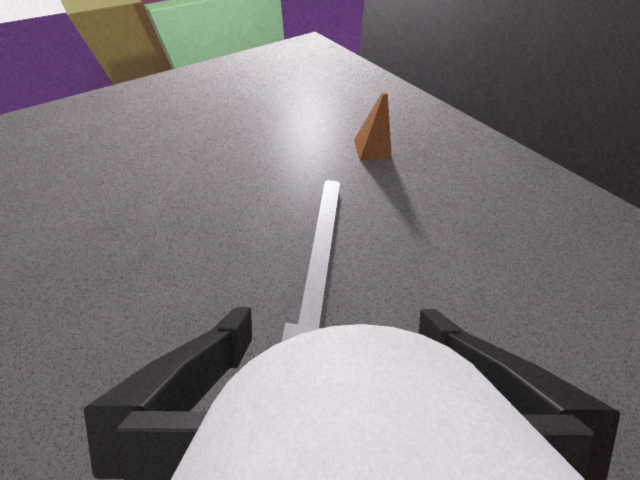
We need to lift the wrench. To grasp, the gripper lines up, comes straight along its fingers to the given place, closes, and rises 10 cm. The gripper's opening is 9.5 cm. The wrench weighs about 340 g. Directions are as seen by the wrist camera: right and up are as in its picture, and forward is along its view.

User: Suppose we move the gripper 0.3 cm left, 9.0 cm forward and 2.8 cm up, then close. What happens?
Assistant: It's held firmly, and lifts cleanly.
